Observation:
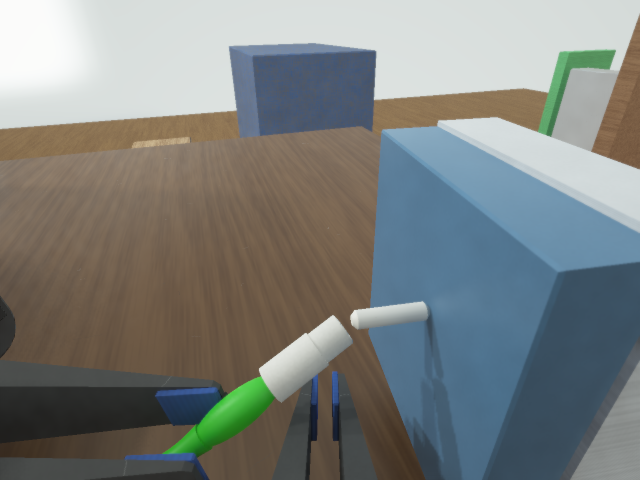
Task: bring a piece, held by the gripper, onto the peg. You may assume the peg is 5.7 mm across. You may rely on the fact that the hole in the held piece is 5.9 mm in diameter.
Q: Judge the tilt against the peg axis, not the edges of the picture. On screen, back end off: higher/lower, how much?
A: Lower, 29°
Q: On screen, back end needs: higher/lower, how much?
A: Higher, 29°
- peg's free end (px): (351, 320)
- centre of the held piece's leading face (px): (343, 328)
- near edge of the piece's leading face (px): (345, 329)
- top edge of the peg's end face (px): (351, 315)
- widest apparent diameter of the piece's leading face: 34 px
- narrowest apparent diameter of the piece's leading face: 2 px
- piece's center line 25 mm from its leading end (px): (274, 382)
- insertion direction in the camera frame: [0.99, -0.10, 0.13]
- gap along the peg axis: 2.5 mm
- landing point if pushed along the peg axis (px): (351, 327)
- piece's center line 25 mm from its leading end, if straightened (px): (258, 339)
